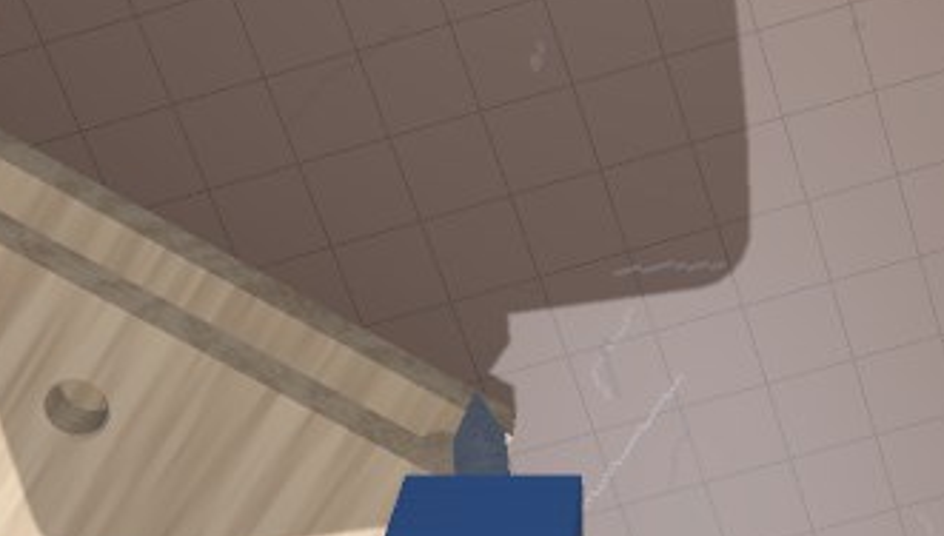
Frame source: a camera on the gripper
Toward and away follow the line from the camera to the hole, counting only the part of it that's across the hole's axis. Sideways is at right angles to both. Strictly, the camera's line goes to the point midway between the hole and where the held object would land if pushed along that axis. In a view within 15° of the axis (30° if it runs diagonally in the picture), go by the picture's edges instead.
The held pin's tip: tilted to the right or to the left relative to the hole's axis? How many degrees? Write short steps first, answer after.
Tip at [476, 396]
10 mm back along its center line: [481, 462]
If it were straight, that would be at [463, 463]
The difference has a component of 15.8 px to the right
At about 11.34 px/mm, that's 15.8 / 11.34 = 1.4 mm
Its back end leans asin(1.4 / 10) = 8° that way, so its tip points to the left
=> 8 degrees left
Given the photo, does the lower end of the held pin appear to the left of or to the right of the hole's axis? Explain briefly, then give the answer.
Tip at [476, 396], hole at [73, 410]
Gap along the axis ≈ 0.2 mm
Pushed straight in, it lands at [476, 395]
Its miss has a component of 365.0 px to the right
Scale that way ≈ 10.73 px/mm
Offset = 365.0 / 10.73 = 34.0 mm
=> right
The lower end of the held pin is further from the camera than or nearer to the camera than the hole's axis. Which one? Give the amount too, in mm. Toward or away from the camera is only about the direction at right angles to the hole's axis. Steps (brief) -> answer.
Tip at [476, 396], hole at [73, 410]
Gap along the axis ≈ 0.2 mm
Pushed straight in, it lands at [476, 395]
Its miss has a component of 151.3 px nearer to the camera
Scale that way ≈ 9.41 px/mm
Offset = 151.3 / 9.41 = 16.1 mm
=> 16.1 mm nearer
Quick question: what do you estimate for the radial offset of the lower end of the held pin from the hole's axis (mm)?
37.6
